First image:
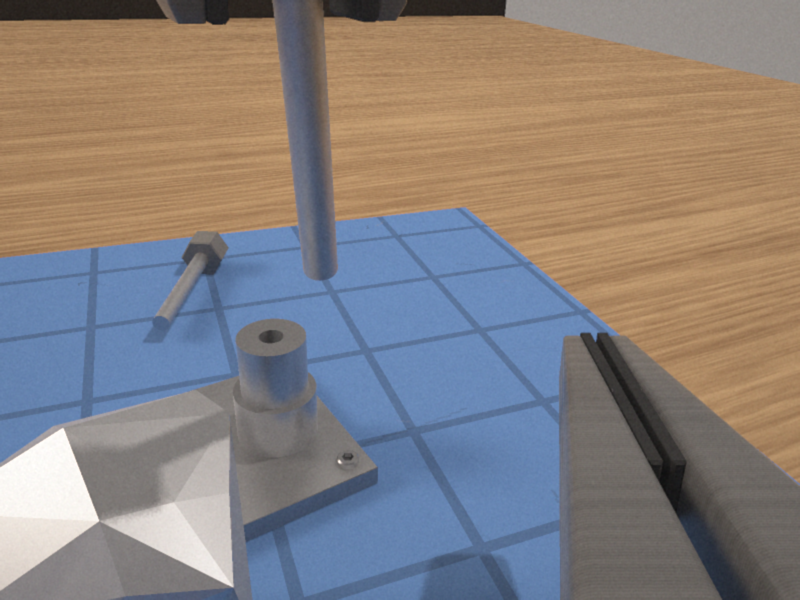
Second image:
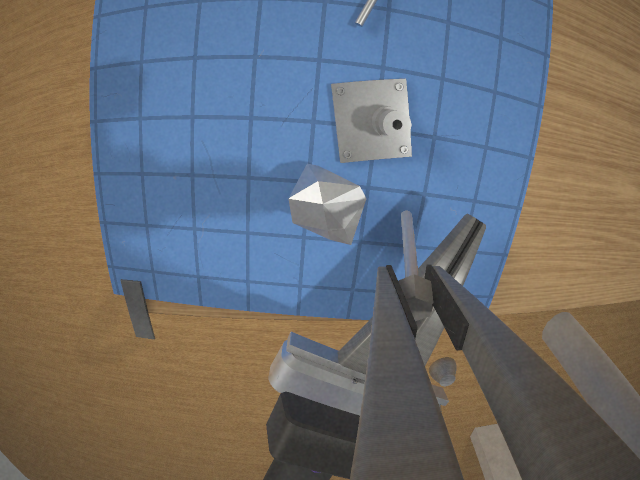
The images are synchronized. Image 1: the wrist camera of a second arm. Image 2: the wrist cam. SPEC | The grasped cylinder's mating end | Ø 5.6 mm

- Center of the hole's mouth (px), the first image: (271, 336)
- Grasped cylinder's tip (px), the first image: (320, 268)
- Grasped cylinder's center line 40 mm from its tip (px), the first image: (300, 29)
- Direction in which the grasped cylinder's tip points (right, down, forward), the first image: [-0.04, 0.66, 0.75]
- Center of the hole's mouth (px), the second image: (397, 124)
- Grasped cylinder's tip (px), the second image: (406, 215)
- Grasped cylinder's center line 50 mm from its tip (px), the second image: (412, 291)
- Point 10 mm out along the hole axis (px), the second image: (401, 126)
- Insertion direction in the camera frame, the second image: [0.00, -0.43, 0.90]
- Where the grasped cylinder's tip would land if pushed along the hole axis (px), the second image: (390, 193)
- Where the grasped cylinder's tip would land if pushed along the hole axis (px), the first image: (325, 447)
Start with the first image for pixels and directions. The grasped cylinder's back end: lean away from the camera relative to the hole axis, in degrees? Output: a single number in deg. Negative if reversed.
-19
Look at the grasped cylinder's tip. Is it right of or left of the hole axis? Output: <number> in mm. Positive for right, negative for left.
10.2
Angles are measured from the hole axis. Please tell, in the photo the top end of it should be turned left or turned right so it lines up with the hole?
right
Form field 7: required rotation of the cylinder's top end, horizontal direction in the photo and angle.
Right, 3°
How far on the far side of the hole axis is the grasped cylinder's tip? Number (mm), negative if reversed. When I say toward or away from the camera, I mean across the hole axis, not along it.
-40.8
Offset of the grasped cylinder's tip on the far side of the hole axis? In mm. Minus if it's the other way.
-40.8
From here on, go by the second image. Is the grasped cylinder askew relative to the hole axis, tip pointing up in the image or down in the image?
Up
